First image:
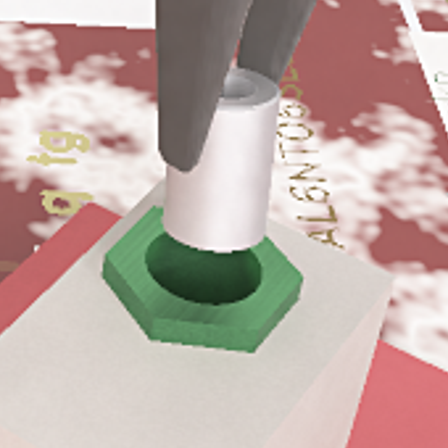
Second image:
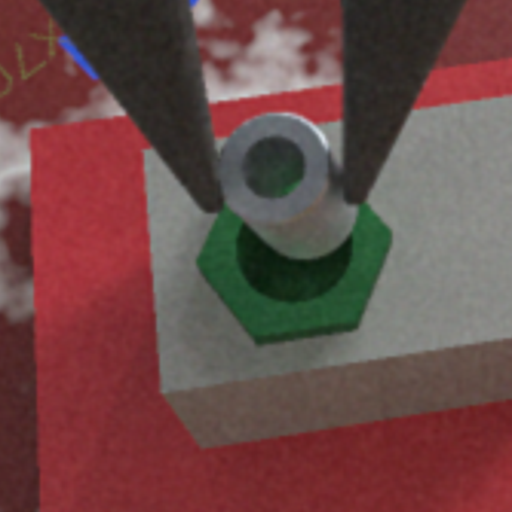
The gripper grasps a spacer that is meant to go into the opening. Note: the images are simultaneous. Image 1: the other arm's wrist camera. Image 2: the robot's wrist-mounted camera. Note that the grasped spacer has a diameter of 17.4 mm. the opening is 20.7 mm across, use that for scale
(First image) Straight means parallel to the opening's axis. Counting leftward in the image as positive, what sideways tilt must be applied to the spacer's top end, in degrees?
-5°
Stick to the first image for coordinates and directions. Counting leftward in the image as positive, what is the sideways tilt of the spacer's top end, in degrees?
5°
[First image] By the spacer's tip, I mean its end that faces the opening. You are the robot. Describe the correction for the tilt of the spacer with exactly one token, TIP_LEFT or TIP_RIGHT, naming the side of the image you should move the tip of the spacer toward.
TIP_LEFT
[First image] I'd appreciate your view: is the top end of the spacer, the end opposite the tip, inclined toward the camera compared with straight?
No
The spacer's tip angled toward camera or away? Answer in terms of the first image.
toward
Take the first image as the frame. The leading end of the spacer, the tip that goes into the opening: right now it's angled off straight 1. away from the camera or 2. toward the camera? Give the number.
2
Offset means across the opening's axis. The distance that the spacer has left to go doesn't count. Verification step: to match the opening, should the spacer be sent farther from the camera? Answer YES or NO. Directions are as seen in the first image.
YES
